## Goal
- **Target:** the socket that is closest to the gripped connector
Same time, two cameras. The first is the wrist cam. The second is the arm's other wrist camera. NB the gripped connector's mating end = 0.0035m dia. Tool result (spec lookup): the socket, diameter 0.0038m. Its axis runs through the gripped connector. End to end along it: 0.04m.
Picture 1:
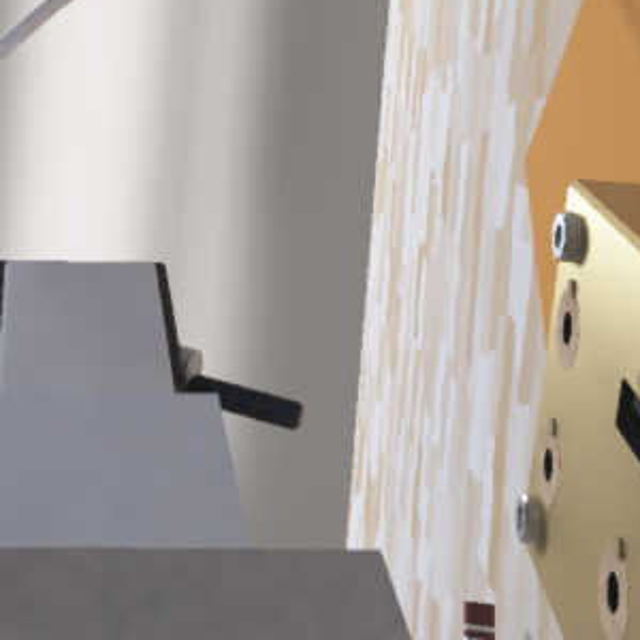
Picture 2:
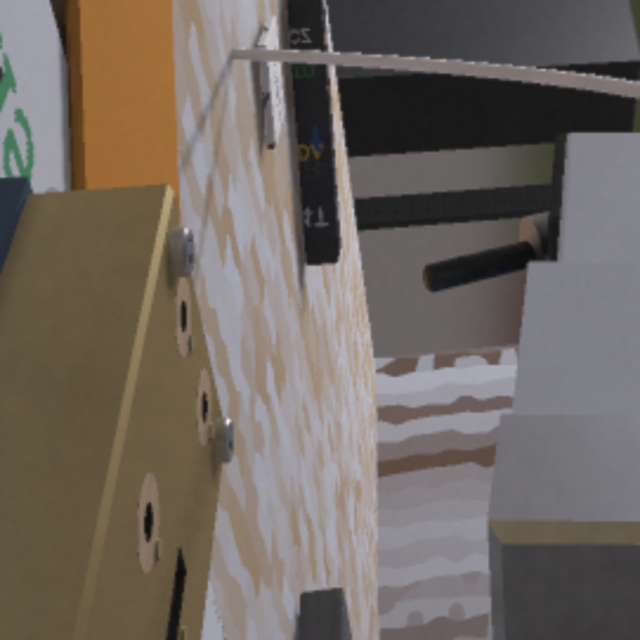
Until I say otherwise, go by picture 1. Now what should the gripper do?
Tilt the gripped connector's tail end 9° toward the bottom of the picture and 12° to the near side, pivoting on its leading end. Shift the gripped connector 2.3 mm toward the bottom of the picture and 2.6 mm to the near side. Then push it straight in.
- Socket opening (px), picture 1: [548, 465]
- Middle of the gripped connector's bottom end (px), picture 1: [301, 417]
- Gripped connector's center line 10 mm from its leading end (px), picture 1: [221, 395]
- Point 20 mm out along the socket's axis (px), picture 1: [369, 444]
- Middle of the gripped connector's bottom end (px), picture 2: [425, 279]
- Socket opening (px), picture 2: [183, 316]
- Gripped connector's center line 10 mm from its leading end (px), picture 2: [502, 260]
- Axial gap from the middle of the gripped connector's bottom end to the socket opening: 27.8 mm
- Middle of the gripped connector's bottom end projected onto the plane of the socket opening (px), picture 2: [188, 300]
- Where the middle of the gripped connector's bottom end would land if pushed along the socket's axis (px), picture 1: [543, 444]

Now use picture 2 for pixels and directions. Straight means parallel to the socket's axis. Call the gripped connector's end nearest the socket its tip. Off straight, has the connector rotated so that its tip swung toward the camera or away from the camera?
Toward the camera

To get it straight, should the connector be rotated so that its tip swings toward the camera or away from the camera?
Away from the camera
